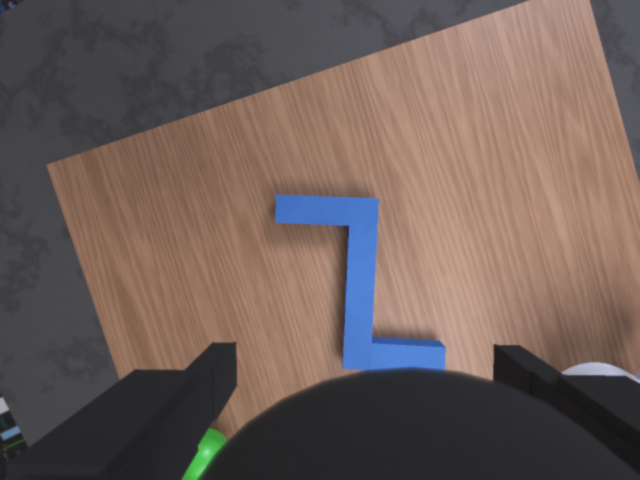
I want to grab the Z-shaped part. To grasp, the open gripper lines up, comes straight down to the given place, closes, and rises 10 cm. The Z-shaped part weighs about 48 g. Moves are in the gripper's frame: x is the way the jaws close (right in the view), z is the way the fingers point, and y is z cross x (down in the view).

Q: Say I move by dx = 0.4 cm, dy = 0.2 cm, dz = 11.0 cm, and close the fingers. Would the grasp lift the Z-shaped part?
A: Yes
